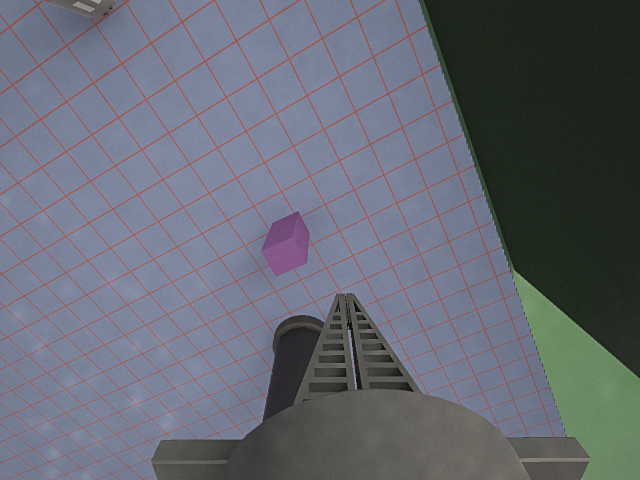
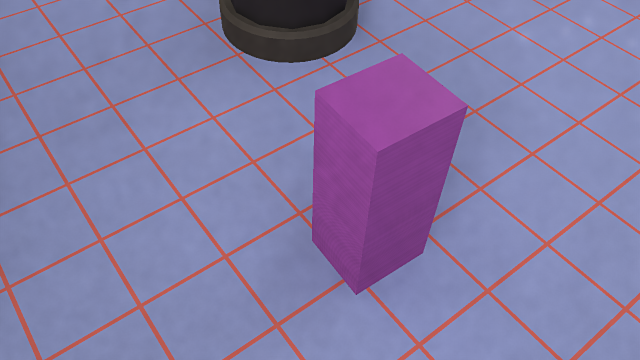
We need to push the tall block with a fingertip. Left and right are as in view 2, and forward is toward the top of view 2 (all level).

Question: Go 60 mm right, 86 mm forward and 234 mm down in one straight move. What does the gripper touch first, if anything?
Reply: The tall block
